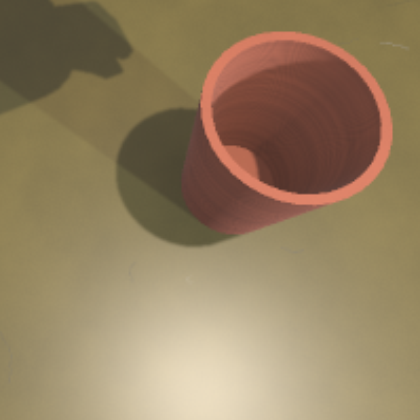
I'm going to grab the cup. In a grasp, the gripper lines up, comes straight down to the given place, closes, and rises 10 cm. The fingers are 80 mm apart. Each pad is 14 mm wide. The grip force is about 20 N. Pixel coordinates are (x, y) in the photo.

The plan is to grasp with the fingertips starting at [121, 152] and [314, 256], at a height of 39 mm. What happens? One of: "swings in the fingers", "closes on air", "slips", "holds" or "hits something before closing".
slips
